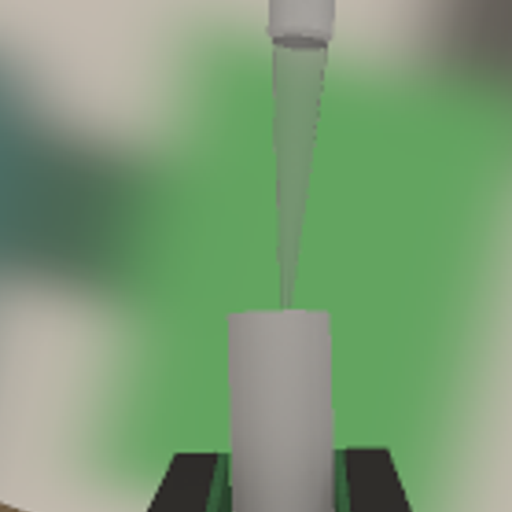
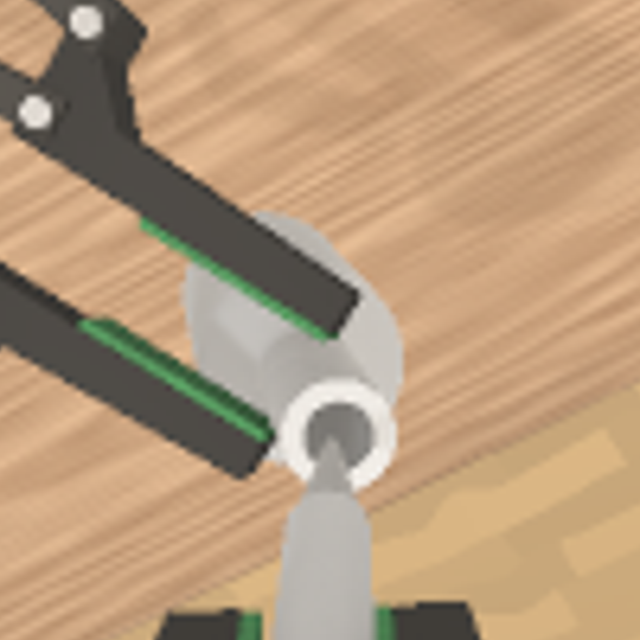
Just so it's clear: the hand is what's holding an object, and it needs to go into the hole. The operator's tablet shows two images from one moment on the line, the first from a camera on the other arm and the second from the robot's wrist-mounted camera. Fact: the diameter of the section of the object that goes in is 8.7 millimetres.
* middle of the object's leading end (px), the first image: x=285, y=306
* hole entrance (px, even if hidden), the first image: x=278, y=314
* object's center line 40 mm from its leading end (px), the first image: x=300, y=43
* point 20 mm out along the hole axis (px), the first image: x=275, y=187
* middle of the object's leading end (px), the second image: x=331, y=443
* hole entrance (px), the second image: x=339, y=436
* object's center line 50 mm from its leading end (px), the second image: x=326, y=556
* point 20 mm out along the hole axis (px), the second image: x=357, y=471
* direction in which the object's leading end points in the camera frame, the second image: [-0.02, -0.32, 0.95]
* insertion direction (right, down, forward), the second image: [-0.14, -0.30, 0.94]
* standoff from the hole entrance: 1.1 mm
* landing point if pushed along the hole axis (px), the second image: x=330, y=441
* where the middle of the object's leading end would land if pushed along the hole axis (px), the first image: x=286, y=313

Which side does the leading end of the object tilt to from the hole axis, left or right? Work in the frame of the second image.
right

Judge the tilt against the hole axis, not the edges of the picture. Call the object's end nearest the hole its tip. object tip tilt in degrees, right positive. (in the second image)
7.2
